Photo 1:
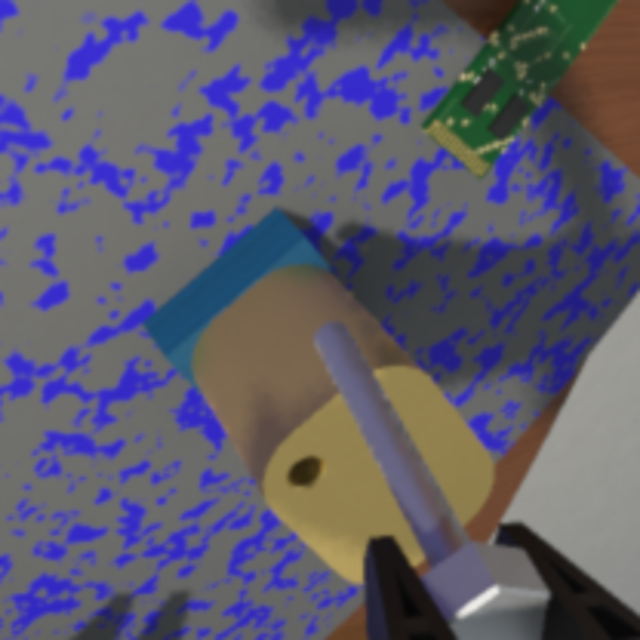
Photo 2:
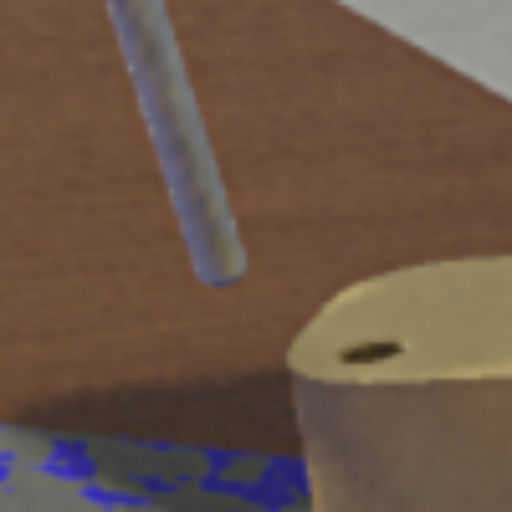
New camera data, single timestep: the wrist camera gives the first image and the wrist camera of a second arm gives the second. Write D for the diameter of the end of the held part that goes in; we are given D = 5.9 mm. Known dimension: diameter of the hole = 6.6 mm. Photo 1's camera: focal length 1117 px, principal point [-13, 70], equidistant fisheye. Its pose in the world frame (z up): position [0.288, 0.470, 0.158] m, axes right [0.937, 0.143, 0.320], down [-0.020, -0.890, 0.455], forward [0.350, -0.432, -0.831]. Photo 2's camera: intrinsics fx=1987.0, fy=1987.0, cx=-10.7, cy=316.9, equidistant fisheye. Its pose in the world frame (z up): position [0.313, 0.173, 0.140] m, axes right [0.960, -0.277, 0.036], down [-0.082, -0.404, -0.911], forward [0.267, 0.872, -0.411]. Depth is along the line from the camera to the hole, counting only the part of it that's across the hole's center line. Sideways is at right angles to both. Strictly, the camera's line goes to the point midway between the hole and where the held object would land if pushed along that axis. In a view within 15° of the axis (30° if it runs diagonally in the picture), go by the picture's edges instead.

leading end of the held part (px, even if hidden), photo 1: [329, 334]
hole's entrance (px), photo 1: [306, 473]
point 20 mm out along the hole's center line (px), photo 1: [351, 540]
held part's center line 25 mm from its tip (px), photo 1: [376, 418]
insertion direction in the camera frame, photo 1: [-0.14, -0.26, 0.95]
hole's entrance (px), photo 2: [371, 349]
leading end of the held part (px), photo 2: [225, 279]
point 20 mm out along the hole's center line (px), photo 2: [337, 162]
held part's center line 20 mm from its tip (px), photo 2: [173, 120]
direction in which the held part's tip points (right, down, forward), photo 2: [0.33, 0.89, 0.33]
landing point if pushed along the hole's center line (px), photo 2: [229, 299]
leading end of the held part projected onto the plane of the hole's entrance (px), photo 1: [323, 327]

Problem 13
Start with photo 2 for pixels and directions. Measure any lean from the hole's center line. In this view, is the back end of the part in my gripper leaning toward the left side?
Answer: Yes

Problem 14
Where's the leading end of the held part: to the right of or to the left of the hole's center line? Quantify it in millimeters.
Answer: left, 14.1 mm

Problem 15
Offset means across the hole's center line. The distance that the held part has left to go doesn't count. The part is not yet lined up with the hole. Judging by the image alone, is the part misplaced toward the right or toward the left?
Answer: Toward the left

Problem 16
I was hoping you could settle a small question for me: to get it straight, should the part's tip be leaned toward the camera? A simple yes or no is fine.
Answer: Yes

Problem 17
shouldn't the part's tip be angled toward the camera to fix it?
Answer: yes

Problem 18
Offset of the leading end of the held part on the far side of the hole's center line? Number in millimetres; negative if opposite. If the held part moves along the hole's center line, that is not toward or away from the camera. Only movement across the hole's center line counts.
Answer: 26.5

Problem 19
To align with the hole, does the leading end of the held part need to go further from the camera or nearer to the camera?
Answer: nearer

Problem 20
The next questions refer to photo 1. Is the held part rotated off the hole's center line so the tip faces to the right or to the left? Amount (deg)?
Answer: right, 7°

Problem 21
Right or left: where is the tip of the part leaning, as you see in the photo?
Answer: right
